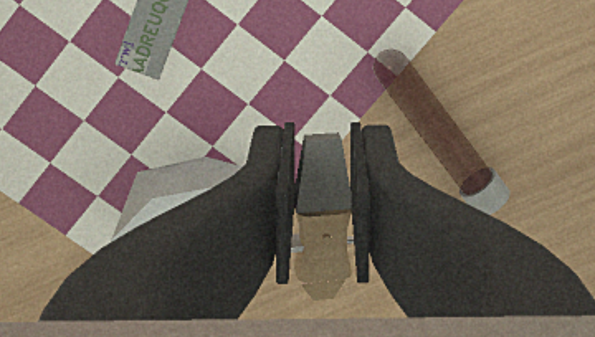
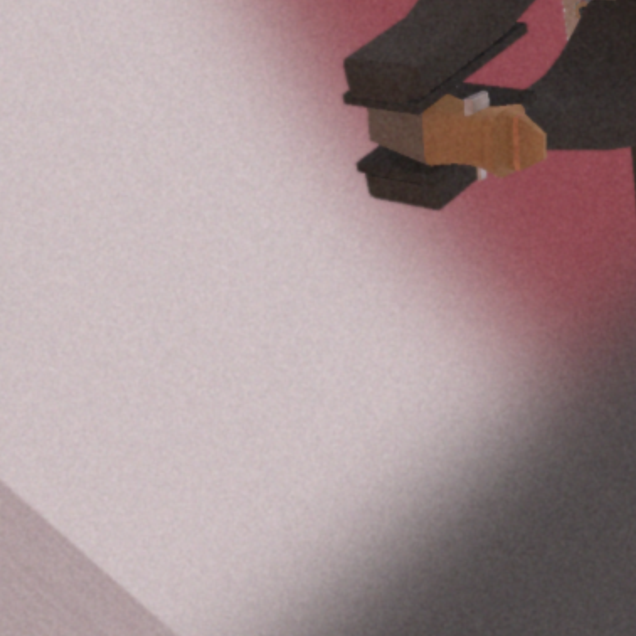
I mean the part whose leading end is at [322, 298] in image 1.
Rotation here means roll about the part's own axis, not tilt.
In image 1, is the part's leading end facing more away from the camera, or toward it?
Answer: Away

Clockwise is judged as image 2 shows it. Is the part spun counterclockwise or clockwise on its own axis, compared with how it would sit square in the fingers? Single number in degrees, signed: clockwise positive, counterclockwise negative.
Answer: 10
